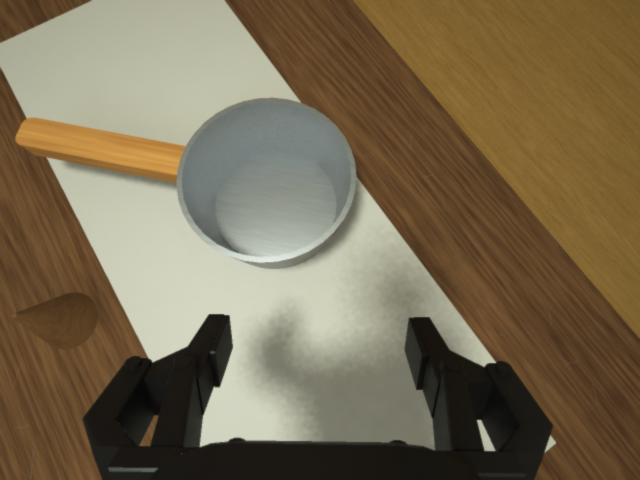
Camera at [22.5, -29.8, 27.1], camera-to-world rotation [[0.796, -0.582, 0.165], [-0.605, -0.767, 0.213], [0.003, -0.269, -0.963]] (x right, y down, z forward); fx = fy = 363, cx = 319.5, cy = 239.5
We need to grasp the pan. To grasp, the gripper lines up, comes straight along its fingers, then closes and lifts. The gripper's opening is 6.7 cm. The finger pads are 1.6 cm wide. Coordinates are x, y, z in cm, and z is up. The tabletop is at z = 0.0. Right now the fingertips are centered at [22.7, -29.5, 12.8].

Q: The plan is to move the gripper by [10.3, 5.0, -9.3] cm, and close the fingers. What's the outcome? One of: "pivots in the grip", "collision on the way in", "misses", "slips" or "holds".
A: collision on the way in

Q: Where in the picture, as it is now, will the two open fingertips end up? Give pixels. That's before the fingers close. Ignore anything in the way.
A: [344, 185] and [439, 186]

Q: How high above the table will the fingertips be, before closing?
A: 3.5 cm

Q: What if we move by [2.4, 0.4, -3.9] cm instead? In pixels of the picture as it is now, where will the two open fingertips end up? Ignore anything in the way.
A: [285, 296] and [418, 298]

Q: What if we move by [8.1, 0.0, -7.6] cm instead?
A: [369, 253] and [476, 254]

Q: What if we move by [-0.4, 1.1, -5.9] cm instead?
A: [239, 323] and [362, 324]

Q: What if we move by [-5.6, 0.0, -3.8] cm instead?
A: [150, 408] and [295, 410]

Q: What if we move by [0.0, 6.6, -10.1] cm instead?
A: [213, 256] and [310, 258]

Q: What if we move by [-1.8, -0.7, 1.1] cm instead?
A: [192, 379] and [388, 381]

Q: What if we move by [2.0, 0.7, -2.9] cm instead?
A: [272, 294] and [413, 296]

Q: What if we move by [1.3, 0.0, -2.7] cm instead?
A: [268, 315] and [413, 317]
